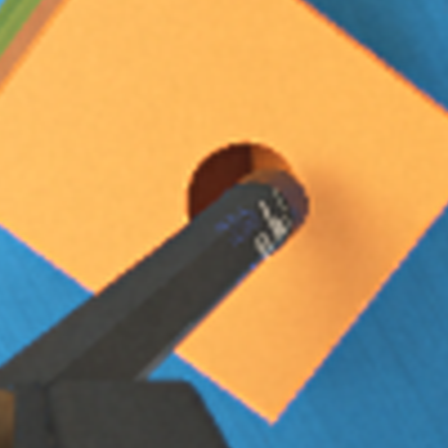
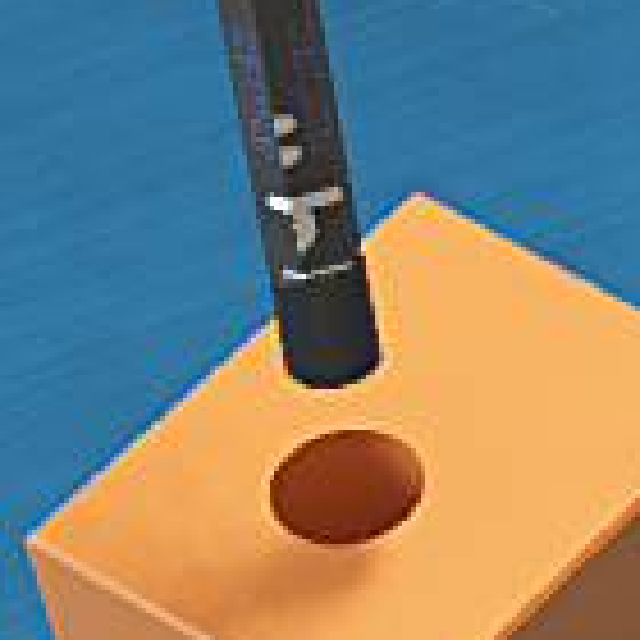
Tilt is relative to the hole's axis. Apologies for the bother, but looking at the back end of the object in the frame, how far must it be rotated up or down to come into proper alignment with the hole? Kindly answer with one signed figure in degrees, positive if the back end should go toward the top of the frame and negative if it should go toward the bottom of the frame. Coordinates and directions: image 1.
+3.0°
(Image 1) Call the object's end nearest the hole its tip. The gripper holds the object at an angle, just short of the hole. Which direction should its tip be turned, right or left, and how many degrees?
Left, 21.1 degrees
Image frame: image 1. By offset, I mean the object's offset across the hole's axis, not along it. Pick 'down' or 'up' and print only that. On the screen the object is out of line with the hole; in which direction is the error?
up
